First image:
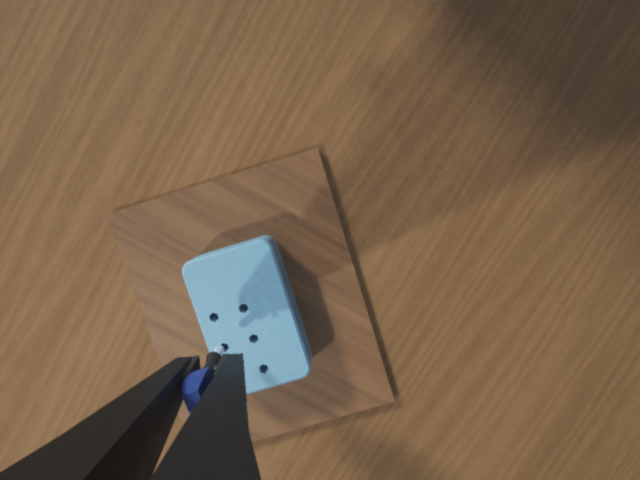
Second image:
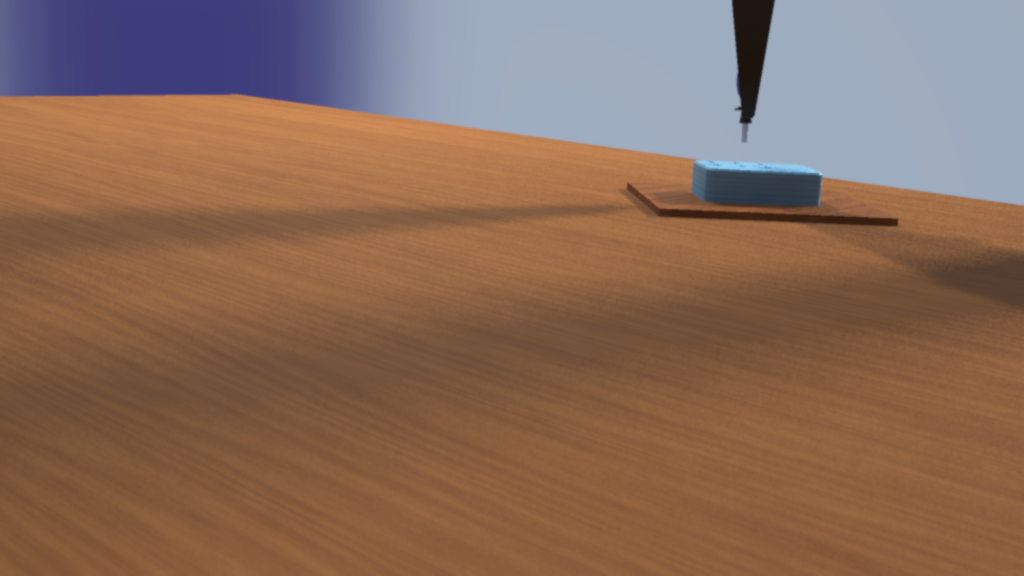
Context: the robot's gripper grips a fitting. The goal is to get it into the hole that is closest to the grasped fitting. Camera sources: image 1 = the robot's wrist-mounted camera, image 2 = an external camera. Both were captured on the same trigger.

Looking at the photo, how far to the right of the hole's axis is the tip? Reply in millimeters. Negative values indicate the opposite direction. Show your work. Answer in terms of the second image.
Tip at [744, 142], hole at [736, 163]
Gap along the axis ≈ 11.6 mm
Pushed straight in, it lands at [742, 163]
Its miss has a component of 6.8 px to the right
Scale that way ≈ 1.9 px/mm
Offset = 6.8 / 1.9 = 3.6 mm
=> 3.6

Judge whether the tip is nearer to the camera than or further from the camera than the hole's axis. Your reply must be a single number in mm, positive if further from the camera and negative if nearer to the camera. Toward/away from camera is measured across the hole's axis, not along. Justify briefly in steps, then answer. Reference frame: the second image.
The second image: tip at [744, 142], hole at [736, 163]
The first image: tip at [219, 349], hole at [224, 347]
Let g be the gap along the axis, d the offset away from the second image's camera, and s the offset to the right in the second image
s ≈ 3.6 mm
In the second image it looks 11.4 mm out along the axis: 0.99 g + 0.1 d = 11.4
In the first image it looks -1.2 mm across the axis (right is positive): -0.82 d - 0.57 s = -1.2
Solving: g = 11.6 mm, d = -1.0 mm
=> -1.0

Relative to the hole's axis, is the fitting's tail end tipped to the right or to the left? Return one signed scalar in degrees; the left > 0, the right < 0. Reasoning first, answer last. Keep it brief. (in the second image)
Tip at [744, 142]
10 mm back along its center line: [745, 123]
If it were straight, that would be at [746, 123]
The difference has a component of 1.0 px to the left
At about 1.91 px/mm, that's 1.0 / 1.91 = 0.5 mm
Its tail end leans asin(0.5 / 10) = 3° that way, so its tip points to the right
=> 3

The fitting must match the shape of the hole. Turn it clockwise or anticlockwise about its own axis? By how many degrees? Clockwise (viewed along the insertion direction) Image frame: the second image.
Unclear from this view: somewhere between 18 degrees clockwise and 11 degrees anticlockwise. I'd look again from closer, or from another side.
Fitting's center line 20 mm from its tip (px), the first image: [208, 372]
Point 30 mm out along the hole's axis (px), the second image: [741, 106]
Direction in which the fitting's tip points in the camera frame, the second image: [0.00, 0.97, 0.24]
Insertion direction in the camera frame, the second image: [-0.05, 0.98, 0.21]
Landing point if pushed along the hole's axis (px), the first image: [226, 339]

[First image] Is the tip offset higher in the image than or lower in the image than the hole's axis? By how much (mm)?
3.6 mm higher

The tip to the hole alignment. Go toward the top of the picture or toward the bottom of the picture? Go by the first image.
Down
